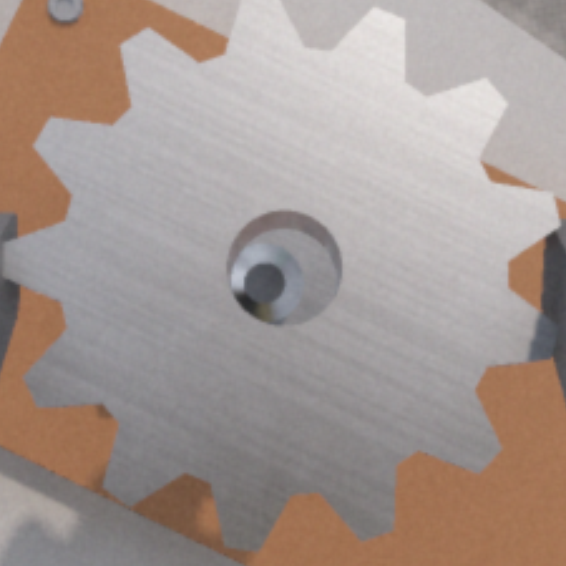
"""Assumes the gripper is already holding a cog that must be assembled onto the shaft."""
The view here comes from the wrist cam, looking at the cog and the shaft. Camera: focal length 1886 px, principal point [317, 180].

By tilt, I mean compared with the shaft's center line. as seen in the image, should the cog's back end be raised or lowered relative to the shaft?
it should be lowered.
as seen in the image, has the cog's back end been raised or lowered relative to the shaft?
it's been raised.
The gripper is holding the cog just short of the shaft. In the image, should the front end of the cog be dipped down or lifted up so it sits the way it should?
up
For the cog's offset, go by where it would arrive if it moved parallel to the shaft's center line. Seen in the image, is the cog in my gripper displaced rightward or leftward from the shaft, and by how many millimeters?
Rightward, 1.7 mm
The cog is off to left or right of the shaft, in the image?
Right
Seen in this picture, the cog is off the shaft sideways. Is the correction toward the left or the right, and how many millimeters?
Toward the left, 1.7 mm
